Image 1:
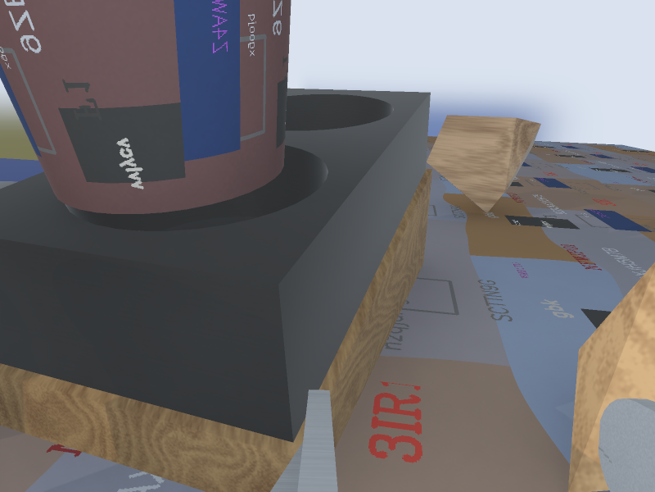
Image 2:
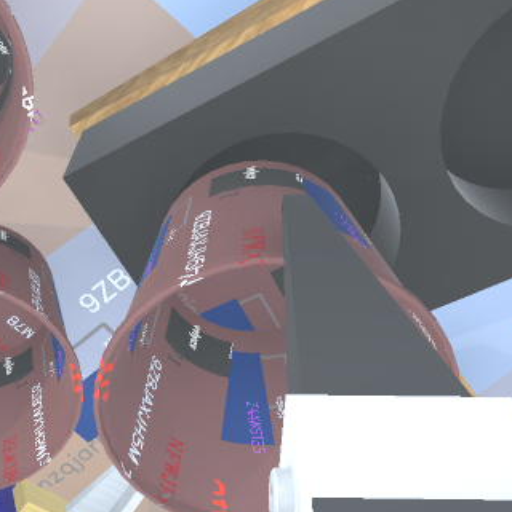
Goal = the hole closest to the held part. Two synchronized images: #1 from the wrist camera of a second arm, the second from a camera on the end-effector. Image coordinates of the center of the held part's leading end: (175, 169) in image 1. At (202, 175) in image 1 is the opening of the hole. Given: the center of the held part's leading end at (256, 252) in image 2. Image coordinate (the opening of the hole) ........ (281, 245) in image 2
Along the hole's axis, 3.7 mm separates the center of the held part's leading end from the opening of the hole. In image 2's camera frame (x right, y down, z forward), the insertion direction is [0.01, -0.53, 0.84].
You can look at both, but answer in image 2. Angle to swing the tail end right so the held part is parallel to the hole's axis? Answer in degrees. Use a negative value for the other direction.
0
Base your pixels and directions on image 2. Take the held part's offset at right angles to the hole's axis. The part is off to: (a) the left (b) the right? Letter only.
a
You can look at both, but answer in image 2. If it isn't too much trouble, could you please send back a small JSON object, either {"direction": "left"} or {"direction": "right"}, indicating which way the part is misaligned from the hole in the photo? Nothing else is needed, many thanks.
{"direction": "left"}
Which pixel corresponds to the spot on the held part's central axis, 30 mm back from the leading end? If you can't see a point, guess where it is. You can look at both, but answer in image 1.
(150, 36)
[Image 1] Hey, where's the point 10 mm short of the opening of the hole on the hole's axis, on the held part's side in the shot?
(196, 137)
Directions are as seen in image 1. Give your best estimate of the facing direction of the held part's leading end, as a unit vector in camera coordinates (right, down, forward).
[0.03, 0.88, 0.47]
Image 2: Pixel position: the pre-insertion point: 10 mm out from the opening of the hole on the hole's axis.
(285, 262)
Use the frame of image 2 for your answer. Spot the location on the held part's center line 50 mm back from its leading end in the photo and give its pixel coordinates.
(269, 365)
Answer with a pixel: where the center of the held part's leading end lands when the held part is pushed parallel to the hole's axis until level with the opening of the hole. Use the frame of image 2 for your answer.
(255, 246)
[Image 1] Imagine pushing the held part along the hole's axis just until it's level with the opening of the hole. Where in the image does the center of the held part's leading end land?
(177, 183)
